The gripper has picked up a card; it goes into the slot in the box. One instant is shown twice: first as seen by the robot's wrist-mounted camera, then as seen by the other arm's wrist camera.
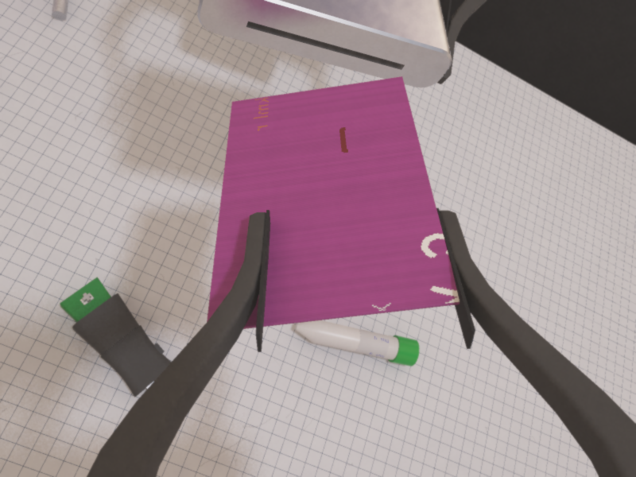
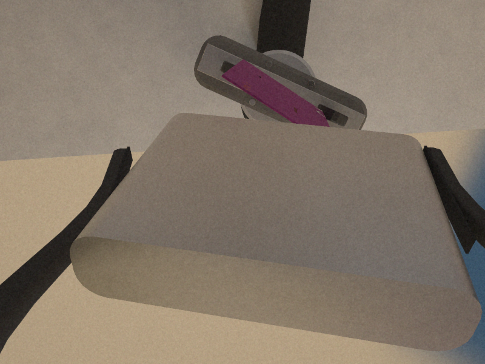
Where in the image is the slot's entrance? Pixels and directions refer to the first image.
x=329, y=46
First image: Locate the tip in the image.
x=316, y=90
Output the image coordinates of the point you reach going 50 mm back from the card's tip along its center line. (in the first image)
x=323, y=200
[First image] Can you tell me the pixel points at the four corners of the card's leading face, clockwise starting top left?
x=236, y=100, x=397, y=76, x=397, y=79, x=237, y=103
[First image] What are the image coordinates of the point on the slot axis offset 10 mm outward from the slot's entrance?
x=330, y=68
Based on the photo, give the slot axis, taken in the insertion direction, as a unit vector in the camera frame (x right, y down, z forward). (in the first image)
[-0.03, -0.87, 0.49]
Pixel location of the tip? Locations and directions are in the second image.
x=282, y=114
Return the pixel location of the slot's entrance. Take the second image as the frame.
x=288, y=142
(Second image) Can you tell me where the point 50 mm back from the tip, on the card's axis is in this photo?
x=282, y=95
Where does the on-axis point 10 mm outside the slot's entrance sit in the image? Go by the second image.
x=291, y=130
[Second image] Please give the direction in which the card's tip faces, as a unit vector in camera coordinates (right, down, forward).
[-0.09, 0.34, -0.94]
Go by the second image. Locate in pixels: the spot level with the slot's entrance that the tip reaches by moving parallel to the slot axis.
x=276, y=136
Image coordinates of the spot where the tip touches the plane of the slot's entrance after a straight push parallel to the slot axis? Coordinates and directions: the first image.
x=314, y=47
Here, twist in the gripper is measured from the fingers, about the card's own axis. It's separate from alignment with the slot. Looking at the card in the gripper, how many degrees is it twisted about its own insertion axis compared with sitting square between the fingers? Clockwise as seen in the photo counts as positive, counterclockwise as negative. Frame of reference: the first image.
-8°
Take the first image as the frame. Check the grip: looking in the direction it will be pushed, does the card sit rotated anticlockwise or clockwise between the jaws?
It sits rotated anticlockwise between the jaws.
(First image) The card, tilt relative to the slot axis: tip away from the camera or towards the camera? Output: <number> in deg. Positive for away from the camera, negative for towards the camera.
+13
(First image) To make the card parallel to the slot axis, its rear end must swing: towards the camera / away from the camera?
Away
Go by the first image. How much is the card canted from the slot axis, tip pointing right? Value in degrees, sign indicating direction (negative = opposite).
-1
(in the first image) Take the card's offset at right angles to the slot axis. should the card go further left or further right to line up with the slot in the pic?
further right
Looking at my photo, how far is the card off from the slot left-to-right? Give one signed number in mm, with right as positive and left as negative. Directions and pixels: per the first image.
-5 mm
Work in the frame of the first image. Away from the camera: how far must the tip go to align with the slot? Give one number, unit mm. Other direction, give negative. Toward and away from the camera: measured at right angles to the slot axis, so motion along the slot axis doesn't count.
0
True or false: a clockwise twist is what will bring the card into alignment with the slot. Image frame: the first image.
True
